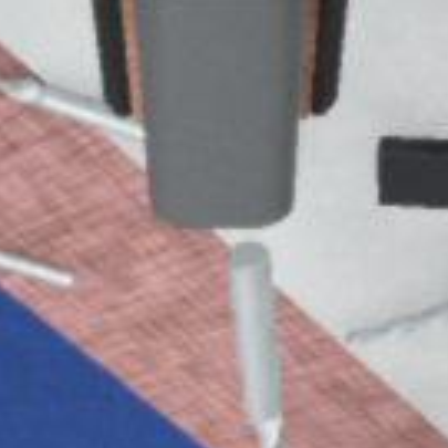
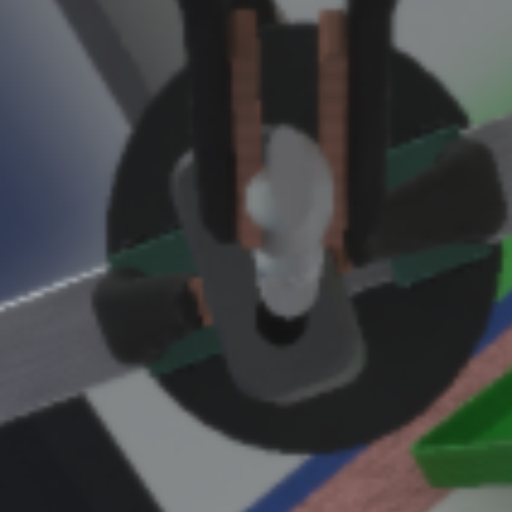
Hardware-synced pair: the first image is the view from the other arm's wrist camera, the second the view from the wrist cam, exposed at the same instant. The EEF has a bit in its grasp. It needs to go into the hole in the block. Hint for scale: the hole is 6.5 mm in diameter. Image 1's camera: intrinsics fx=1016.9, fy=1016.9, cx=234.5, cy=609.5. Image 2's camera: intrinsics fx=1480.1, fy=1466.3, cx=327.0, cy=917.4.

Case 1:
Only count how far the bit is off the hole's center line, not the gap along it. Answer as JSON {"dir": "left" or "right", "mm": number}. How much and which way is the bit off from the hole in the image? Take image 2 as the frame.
{"dir": "right", "mm": 2.8}
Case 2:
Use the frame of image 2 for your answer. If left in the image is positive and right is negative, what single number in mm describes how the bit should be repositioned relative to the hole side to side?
+2.8 mm
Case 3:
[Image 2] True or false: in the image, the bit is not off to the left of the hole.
True
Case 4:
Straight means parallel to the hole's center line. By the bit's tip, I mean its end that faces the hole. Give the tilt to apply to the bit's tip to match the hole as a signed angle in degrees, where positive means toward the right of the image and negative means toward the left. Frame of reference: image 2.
+6°
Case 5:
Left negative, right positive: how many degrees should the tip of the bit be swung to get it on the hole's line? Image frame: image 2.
6°
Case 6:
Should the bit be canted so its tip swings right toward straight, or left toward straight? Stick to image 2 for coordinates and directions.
Right
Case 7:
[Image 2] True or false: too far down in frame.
False
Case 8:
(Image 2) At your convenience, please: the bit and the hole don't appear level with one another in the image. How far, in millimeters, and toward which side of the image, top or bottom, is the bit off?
Toward the top, 1.8 mm
